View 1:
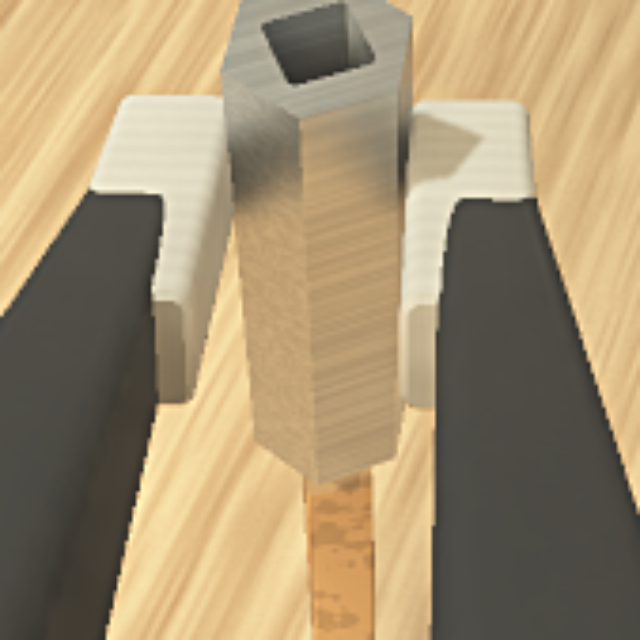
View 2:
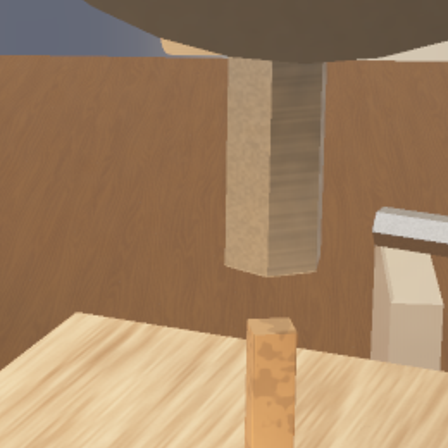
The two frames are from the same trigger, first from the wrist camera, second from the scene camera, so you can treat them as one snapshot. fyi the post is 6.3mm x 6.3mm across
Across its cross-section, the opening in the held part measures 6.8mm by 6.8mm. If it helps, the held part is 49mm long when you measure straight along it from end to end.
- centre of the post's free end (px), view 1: (336, 462)
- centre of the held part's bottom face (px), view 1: (332, 416)
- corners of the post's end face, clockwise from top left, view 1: (299, 438), (364, 429), (374, 486), (307, 496)
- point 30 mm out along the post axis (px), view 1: (329, 270)
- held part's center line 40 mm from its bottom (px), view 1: (321, 123)
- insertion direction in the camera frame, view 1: [-0.05, 0.69, 0.72]
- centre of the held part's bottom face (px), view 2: (273, 261)
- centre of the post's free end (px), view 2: (271, 326)
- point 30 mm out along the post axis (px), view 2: (276, 127)
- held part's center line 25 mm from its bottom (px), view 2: (277, 91)
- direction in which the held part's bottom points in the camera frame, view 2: [0.01, 0.96, 0.27]
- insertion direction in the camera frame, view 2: [0.01, 0.96, 0.27]
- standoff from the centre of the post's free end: 10.6 mm
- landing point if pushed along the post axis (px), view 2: (271, 330)
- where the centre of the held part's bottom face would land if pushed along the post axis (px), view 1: (334, 478)
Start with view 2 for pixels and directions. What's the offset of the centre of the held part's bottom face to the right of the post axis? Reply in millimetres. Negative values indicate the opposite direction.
0.0
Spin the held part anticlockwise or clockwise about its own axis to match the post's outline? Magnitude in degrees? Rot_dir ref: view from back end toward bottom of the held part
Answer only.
clockwise, 13°
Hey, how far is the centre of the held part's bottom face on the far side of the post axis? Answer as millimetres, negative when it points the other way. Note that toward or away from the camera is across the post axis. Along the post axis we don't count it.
-1.8
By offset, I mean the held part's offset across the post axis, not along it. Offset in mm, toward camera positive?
1.8 mm
